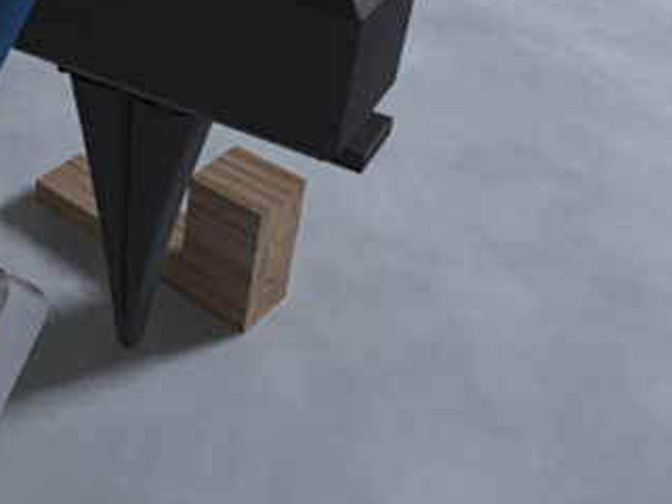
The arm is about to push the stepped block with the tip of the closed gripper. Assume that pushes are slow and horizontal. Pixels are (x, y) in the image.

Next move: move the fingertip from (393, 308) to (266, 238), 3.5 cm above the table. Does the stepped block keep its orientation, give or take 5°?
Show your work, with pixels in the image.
In the image, it goes mostly left.
The center of mass is at (194, 230). Projected to the push's height, it's at (197, 200).
The push's line passes through the center of mass.
Pushing left, through the center of mass, slides it with almost no turn.
Answer: Yes
